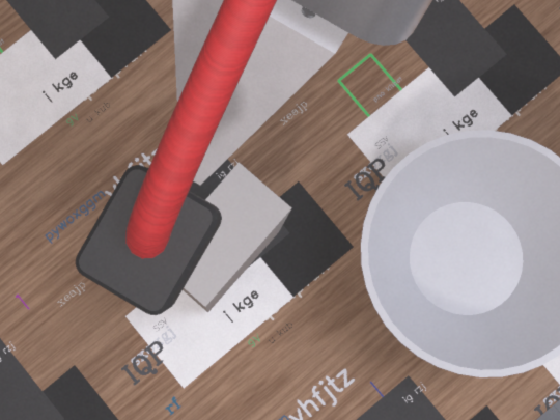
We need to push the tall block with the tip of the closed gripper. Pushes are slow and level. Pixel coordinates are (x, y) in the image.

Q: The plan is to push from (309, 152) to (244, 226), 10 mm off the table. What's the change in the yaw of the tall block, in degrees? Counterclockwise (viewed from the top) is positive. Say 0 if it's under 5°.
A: 0
